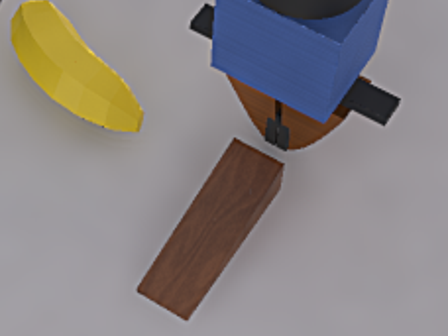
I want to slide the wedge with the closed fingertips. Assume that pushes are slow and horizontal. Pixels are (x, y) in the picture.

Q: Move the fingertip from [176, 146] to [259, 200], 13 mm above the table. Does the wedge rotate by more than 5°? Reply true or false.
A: true
